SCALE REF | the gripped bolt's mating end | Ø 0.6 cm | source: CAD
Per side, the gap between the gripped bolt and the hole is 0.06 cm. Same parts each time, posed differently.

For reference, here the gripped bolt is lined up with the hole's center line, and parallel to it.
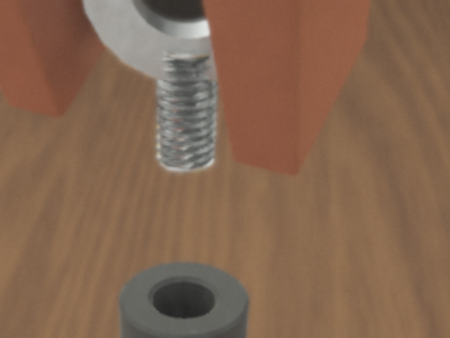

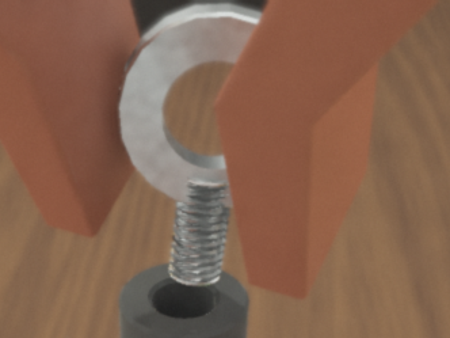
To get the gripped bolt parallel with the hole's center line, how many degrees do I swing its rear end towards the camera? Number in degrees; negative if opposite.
+7

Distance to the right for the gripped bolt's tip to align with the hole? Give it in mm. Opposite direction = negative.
-1.1

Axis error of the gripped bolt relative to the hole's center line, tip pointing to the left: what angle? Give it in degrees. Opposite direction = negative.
+6

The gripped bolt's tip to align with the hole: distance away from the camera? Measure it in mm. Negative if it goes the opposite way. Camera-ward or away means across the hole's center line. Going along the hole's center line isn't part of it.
-0.9

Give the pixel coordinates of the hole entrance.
x=183, y=296

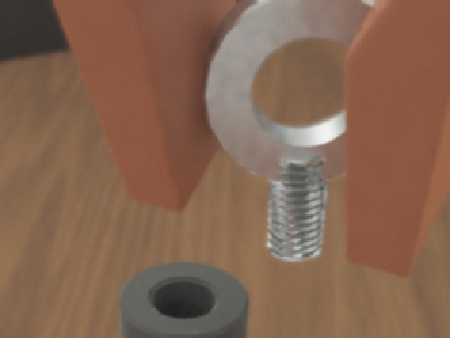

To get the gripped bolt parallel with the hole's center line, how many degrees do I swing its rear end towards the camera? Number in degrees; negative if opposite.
-1

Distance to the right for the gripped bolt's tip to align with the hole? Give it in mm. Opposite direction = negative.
-11.8

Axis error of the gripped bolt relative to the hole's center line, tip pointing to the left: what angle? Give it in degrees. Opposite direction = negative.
-1

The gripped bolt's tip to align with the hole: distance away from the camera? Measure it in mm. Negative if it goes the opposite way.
-1.4

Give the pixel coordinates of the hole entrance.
x=183, y=296
